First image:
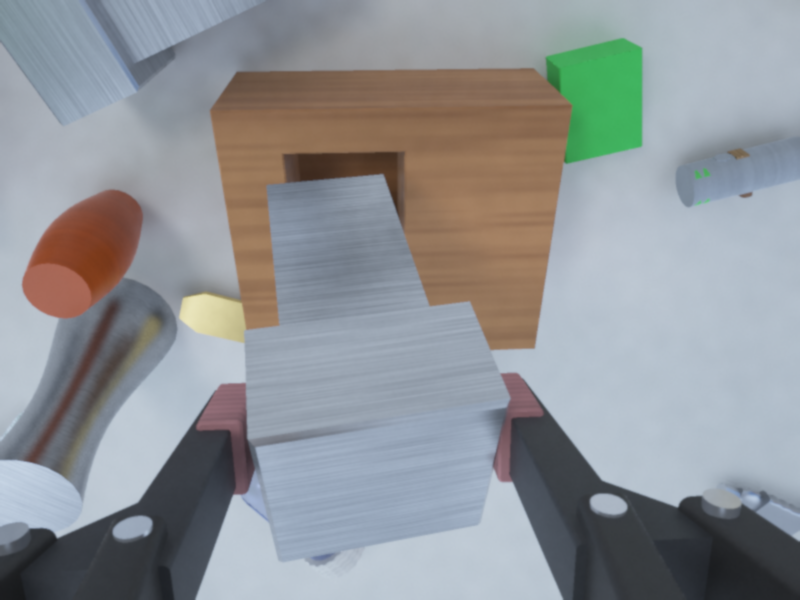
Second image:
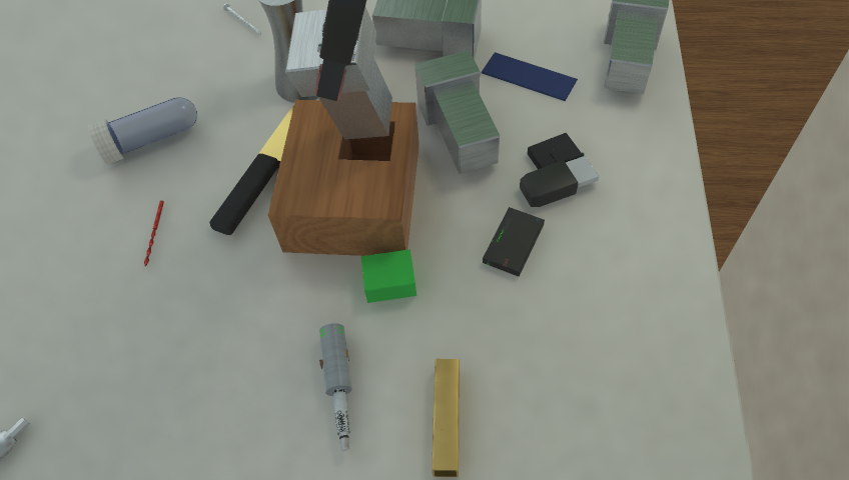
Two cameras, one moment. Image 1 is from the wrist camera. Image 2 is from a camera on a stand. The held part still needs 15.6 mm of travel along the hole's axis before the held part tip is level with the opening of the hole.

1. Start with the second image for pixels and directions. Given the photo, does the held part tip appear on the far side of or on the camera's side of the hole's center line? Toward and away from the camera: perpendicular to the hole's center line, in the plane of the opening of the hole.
Far side

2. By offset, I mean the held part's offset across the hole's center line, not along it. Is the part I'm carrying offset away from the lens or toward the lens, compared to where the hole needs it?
It's offset away from the lens.

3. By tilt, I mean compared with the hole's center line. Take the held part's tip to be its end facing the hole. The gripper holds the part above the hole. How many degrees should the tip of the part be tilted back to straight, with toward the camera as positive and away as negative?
+6°

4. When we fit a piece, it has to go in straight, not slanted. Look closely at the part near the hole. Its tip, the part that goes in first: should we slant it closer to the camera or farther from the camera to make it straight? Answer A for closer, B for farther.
A

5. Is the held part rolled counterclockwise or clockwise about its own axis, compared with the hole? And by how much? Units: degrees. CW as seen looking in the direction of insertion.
0 deg

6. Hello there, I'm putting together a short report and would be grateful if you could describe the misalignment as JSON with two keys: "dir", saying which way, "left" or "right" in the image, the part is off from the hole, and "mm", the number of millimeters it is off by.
{"dir": "right", "mm": 3.7}

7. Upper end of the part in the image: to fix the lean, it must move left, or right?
right

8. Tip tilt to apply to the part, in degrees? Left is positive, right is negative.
+12°
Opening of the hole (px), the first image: (347, 209)
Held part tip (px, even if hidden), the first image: (328, 224)
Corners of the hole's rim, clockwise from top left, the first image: (283, 154), (404, 152), (404, 257), (294, 260)
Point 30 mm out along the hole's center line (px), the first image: (345, 256)
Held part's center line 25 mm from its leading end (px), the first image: (340, 282)
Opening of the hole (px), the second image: (367, 140)
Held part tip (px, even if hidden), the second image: (369, 119)
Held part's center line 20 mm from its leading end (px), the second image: (359, 102)
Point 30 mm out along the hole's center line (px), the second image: (361, 109)
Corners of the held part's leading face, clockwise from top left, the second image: (351, 103), (391, 99), (387, 135), (347, 138)
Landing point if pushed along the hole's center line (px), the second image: (371, 134)
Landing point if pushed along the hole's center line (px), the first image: (330, 201)
